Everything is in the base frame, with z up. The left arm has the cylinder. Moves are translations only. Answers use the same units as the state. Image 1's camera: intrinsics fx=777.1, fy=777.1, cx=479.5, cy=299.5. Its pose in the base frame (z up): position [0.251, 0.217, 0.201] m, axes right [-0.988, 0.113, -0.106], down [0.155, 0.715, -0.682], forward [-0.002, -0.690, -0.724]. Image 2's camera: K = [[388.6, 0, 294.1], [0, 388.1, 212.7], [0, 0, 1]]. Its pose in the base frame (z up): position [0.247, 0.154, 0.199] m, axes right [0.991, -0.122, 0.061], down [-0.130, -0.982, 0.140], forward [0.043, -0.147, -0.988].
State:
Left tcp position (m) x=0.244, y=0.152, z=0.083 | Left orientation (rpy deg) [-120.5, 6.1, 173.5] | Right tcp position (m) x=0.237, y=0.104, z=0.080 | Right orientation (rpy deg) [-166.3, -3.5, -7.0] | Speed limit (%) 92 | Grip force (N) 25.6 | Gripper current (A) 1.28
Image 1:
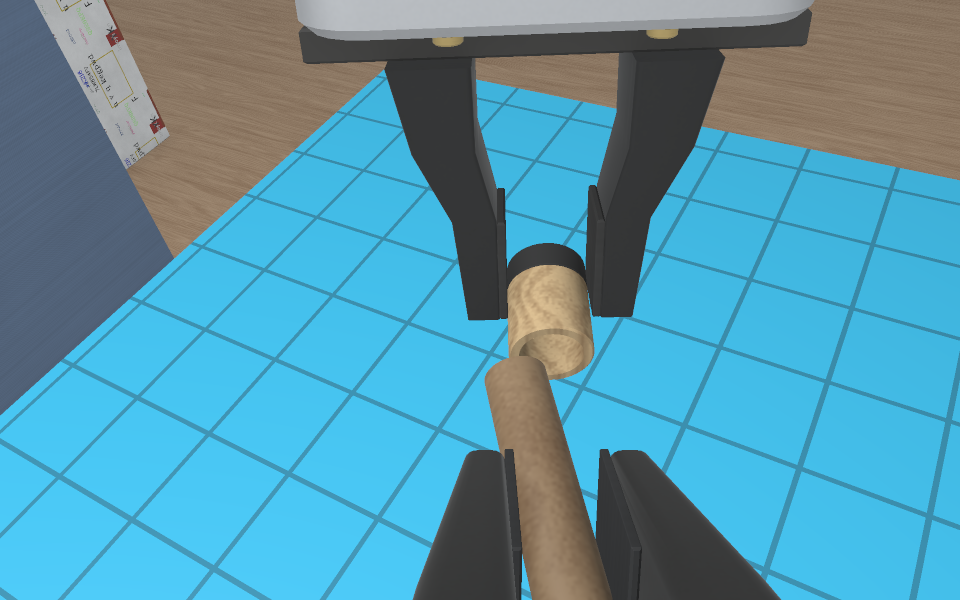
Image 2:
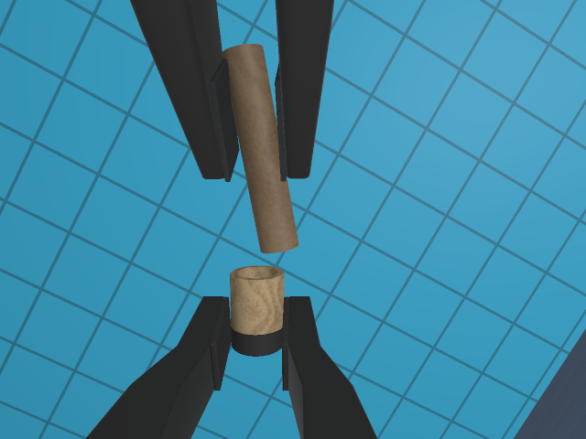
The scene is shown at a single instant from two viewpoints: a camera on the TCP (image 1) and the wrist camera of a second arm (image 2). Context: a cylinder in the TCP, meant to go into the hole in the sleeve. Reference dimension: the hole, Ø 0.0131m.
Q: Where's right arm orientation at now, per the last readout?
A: [-166.3, -3.5, -7.0]

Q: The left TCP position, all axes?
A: x=0.244, y=0.152, z=0.083

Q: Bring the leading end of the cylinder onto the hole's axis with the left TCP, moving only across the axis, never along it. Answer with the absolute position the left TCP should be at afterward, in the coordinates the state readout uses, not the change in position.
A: x=0.237, y=0.153, z=0.077
